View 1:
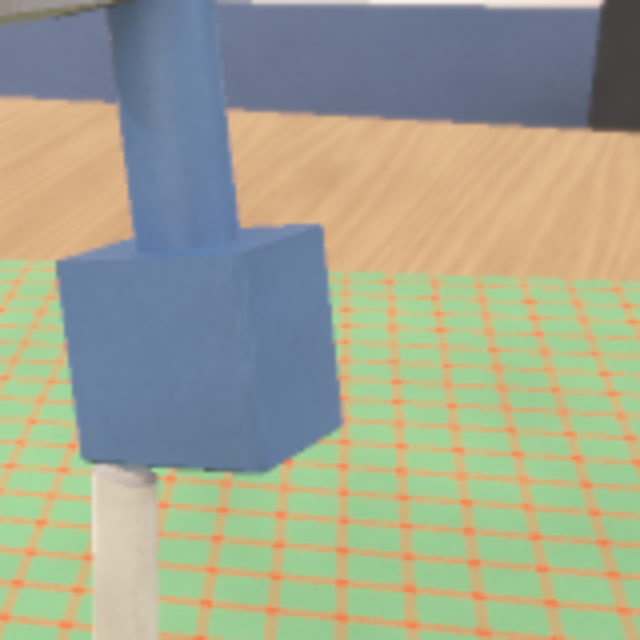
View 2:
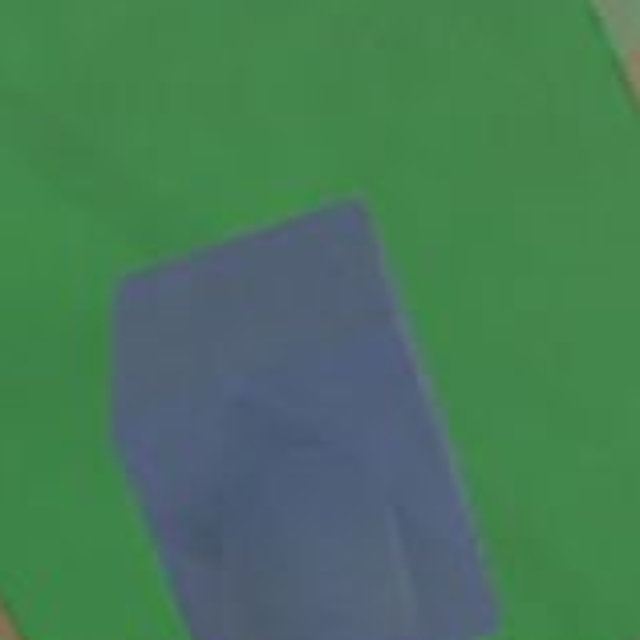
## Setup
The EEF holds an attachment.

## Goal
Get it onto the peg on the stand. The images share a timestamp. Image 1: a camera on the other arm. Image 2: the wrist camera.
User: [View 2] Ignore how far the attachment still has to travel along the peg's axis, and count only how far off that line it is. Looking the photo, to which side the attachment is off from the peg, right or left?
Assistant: Left

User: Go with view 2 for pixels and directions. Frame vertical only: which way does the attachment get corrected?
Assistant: Toward the bottom

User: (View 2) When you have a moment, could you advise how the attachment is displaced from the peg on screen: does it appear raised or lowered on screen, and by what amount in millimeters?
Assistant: Raised, 6.2 mm

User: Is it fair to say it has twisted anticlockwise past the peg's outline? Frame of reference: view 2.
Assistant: No

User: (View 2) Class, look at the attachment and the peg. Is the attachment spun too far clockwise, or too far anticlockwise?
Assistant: clockwise

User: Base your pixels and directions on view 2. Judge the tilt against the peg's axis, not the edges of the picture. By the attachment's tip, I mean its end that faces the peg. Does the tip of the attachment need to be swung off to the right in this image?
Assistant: No.

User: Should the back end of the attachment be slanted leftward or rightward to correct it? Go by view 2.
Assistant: It should be slanted rightward.

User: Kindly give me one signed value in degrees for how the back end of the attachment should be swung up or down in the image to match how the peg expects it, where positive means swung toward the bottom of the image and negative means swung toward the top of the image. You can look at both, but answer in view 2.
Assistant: -13.4°

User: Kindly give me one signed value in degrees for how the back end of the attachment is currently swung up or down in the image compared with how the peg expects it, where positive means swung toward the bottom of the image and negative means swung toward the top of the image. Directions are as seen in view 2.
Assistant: +13.4°

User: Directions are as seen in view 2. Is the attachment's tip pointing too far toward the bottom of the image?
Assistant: No
